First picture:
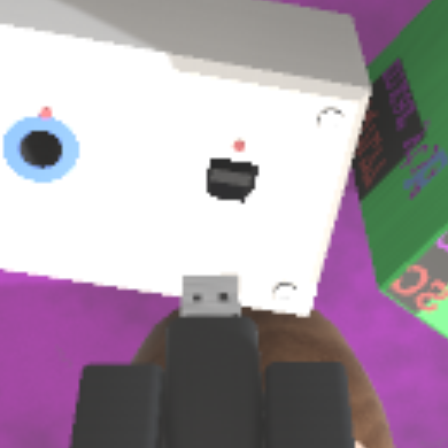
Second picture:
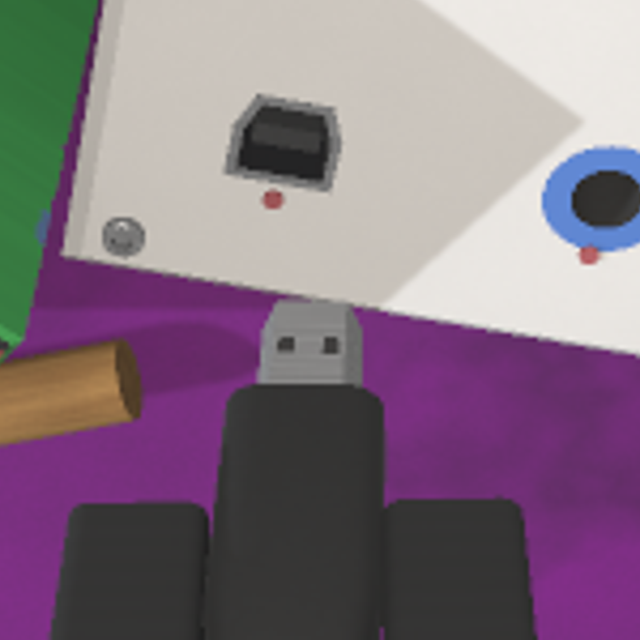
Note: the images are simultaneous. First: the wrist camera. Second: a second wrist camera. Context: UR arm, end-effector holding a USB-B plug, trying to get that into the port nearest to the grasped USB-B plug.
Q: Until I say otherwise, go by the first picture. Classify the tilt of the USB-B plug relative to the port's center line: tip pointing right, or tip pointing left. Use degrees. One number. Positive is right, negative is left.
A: -1

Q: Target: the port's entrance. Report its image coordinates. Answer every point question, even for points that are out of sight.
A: (230, 180)

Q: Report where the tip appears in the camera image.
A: (210, 295)

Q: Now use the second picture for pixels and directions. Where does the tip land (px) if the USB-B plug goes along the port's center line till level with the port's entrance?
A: (323, 127)

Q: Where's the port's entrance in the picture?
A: (286, 142)

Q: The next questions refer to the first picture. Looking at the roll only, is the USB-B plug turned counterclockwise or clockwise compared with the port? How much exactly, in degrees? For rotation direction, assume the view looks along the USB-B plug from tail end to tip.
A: 12° counterclockwise

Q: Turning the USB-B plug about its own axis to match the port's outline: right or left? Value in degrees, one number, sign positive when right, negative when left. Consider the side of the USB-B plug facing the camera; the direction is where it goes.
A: 12

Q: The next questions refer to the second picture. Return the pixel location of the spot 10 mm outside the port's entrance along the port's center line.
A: (281, 207)

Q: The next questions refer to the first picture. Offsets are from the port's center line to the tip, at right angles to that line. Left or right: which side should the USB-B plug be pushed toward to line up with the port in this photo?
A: right

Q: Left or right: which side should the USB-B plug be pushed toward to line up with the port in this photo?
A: right

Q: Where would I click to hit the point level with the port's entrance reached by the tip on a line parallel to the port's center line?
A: (209, 190)

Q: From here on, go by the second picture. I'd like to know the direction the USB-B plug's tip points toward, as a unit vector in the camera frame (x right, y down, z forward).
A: [0.04, -0.55, 0.83]

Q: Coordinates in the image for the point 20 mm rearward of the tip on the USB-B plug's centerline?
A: (301, 511)

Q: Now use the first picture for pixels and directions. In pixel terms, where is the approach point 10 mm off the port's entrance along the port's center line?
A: (232, 212)

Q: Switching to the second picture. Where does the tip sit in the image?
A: (313, 333)

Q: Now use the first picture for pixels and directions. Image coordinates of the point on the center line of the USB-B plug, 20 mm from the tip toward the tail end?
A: (213, 387)

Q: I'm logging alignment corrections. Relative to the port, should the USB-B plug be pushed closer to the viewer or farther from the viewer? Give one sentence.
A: It should be pushed closer to the viewer.

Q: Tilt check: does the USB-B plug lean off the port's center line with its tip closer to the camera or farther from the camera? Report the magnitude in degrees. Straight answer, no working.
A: 0°

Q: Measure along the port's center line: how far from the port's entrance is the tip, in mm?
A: 29 mm

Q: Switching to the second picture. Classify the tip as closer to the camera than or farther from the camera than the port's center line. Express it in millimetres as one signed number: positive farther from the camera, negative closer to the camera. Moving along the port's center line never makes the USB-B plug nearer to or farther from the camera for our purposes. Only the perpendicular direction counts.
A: -2
